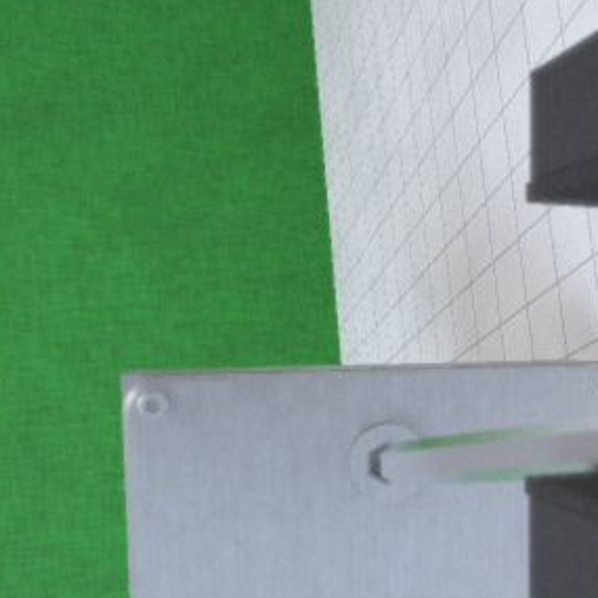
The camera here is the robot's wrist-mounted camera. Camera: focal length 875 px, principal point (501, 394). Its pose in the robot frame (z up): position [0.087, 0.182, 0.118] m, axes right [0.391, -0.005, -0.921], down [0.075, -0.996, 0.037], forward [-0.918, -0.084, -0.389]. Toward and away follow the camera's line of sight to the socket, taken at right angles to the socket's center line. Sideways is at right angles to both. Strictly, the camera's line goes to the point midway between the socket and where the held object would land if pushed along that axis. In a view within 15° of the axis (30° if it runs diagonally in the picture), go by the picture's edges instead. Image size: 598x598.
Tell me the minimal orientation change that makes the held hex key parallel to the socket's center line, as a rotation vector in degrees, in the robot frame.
[0, -12, -9]
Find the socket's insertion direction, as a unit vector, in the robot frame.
[-1.00, -0.02, 0.00]
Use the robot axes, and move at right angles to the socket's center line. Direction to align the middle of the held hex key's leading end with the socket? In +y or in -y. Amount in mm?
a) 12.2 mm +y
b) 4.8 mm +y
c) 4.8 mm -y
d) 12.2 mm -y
c
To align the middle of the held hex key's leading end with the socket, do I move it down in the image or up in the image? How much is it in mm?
Down, 0.6 mm
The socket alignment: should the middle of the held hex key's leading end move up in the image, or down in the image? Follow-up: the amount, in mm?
Down, 0.6 mm
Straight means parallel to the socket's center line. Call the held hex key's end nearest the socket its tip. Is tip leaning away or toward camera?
toward
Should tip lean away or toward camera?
away
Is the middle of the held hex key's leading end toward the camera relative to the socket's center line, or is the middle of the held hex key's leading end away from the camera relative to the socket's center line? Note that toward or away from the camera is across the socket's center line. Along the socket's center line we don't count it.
Toward
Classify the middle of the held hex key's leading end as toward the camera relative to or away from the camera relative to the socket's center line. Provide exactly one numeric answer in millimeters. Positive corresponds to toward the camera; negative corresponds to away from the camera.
9.0
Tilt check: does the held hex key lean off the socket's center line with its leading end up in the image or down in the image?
Down
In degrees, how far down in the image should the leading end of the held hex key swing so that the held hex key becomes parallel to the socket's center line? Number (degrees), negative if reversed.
-13.3
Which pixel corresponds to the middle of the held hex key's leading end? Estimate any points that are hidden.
(396, 464)
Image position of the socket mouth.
(388, 463)
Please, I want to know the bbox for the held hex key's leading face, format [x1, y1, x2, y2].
[381, 446, 411, 482]
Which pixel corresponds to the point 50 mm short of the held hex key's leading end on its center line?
(570, 449)
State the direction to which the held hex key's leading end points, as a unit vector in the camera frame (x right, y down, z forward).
[-0.56, 0.11, 0.82]
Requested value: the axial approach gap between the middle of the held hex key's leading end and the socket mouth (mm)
33.6 mm
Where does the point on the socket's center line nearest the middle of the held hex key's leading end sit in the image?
(437, 487)
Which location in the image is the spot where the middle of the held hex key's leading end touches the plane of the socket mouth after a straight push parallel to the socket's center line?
(352, 443)
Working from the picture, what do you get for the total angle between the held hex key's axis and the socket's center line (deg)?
14.6°
